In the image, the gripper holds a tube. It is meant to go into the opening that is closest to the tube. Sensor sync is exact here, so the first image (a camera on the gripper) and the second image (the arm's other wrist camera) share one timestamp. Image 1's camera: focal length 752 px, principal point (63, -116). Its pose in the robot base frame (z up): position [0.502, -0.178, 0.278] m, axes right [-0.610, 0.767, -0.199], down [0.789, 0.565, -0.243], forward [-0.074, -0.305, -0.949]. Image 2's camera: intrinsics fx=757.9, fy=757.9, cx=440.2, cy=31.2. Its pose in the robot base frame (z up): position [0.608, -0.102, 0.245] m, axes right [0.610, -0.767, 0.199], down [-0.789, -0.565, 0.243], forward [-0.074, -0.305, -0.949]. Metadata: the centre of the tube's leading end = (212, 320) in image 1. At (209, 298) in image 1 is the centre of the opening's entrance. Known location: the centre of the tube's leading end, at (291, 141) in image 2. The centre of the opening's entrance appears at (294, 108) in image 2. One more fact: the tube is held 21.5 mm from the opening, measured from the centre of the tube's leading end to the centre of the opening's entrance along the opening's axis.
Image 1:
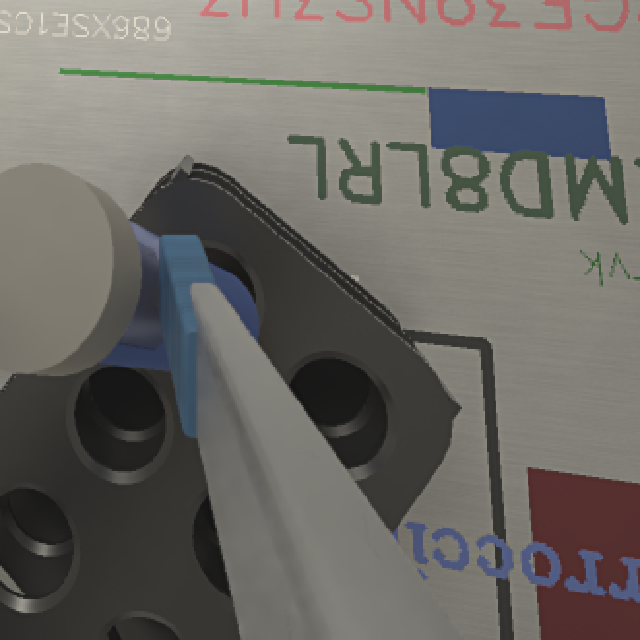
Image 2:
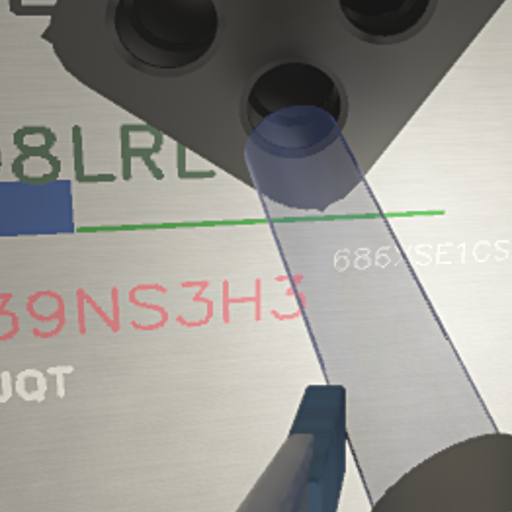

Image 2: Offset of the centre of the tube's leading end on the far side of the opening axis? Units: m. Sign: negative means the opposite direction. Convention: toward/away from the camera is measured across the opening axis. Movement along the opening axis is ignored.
0.001
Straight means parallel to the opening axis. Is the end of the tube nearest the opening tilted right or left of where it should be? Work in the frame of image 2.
left
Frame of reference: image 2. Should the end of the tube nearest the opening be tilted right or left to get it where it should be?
right
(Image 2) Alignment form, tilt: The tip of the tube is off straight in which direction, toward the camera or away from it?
The tip is off straight by 19.1° toward the camera.
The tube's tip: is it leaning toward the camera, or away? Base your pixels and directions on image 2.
toward
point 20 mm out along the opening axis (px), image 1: (208, 321)
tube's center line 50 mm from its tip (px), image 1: (142, 298)
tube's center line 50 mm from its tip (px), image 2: (362, 301)
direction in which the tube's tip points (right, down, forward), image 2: [-0.42, -0.52, 0.74]
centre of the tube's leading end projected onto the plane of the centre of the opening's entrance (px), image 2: (290, 111)
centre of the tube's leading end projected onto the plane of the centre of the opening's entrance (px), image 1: (213, 296)
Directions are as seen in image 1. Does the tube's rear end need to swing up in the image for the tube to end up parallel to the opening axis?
no
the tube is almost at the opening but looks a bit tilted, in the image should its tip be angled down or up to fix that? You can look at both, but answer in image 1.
its tip should be angled up.
